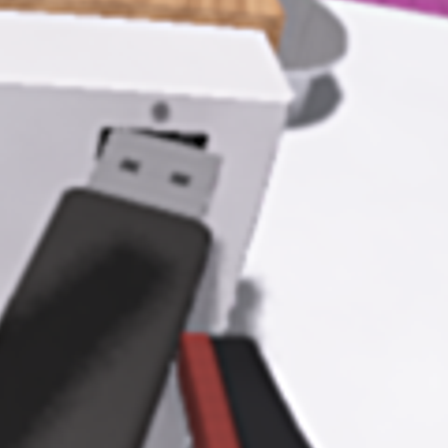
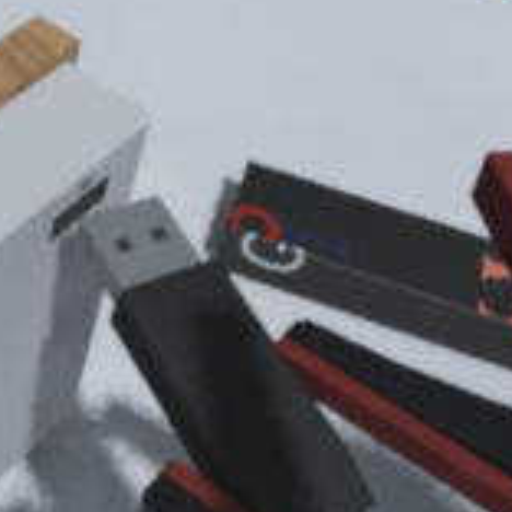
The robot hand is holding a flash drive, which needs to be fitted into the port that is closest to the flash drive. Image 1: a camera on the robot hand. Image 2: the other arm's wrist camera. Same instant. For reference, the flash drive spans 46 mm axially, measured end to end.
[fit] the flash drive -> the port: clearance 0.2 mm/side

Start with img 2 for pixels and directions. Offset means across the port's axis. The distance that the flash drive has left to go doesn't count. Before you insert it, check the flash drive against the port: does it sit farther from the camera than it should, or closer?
Closer
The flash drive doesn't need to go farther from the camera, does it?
Yes, it does.
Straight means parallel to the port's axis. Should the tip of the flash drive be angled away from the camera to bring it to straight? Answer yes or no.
no
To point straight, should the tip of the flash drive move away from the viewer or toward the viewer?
toward
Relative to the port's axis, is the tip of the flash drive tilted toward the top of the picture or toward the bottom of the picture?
up
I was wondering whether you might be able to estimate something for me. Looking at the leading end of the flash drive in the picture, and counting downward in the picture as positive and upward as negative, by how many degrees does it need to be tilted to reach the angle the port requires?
+21°
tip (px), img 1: (166, 155)
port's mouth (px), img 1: (152, 147)
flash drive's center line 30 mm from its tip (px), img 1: (79, 362)
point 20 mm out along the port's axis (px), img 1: (181, 266)
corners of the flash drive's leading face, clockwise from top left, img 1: (114, 125), (224, 154), (217, 186), (110, 157)
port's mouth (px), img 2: (79, 208)
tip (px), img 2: (115, 215)
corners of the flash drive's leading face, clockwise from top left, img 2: (79, 218), (158, 193), (150, 213), (72, 238)
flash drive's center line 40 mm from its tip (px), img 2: (290, 487)
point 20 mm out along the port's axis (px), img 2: (202, 294)
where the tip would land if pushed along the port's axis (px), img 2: (83, 193)
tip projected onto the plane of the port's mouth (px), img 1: (158, 127)
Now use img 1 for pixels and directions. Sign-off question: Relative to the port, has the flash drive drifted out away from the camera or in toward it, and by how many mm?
In toward the camera, 2.4 mm
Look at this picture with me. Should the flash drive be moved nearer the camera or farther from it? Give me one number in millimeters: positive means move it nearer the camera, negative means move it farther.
-2.4 mm
